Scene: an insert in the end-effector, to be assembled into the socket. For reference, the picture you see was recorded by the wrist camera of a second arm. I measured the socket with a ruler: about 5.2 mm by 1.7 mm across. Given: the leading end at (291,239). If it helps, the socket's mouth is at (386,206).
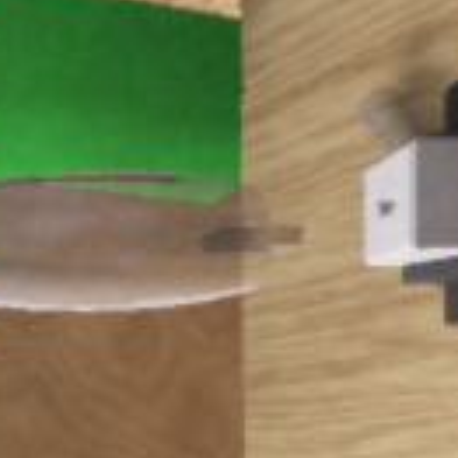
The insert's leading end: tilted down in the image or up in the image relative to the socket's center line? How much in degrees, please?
0°
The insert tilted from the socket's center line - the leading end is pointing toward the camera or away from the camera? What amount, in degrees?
away, 17°
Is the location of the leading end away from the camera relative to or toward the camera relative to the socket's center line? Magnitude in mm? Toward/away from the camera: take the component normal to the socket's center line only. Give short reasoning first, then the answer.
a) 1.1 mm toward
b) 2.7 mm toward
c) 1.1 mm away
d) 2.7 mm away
Leading end at (291,239), socket at (386,206)
Gap along the axis ≈ 9.0 mm
Pushed straight in, it lands at (395,238)
Its miss has a component of 10.0 px toward the camera
Scale that way ≈ 3.72 px/mm
Offset = 10.0 / 3.72 = 2.7 mm
Answer: b
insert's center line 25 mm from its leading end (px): (19,243)
